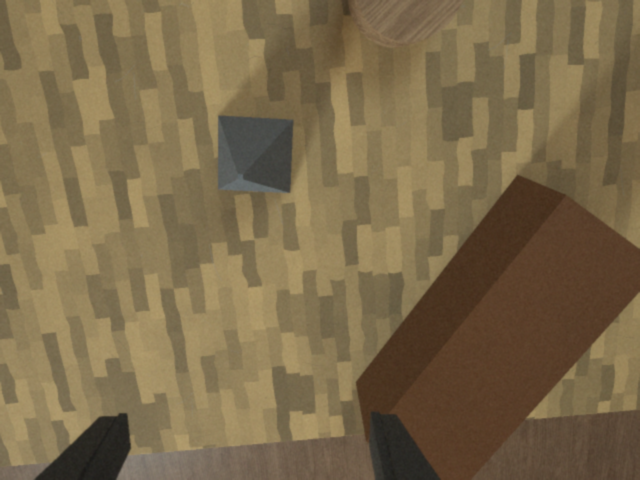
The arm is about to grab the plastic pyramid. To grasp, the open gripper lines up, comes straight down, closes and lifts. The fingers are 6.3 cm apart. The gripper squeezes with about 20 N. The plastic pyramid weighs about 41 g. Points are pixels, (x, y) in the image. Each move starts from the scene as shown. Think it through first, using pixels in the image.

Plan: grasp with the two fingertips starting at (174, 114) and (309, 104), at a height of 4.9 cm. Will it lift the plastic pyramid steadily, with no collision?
Way in: clear.
Between the pads: nothing. They close 1.4 cm to the side of it.
Answer: No

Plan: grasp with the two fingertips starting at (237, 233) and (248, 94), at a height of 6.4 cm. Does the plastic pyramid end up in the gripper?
Way in: clear.
The fingers overlap it by 0.9 cm from their tips.
Width at the pads: 0.7 cm
Once gripped, the pads press on it about 15° from head-on.
Weight: about 41 g
Center of mass: (251, 159), 0.0 cm horizontally from the middle of where it's gripped
The pads can hold that.
Answer: Yes.

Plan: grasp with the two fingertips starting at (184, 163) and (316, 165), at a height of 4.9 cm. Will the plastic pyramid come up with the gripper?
Way in: clear.
The fingers overlap it by 2.4 cm from their tips.
Width at the pads: 1.5 cm
Once gripped, the pads press on it about 15° from head-on.
Weight: about 41 g
Center of mass: (251, 159), 0.2 cm horizontally from the middle of where it's gripped
The pads can hold that.
Answer: Yes.
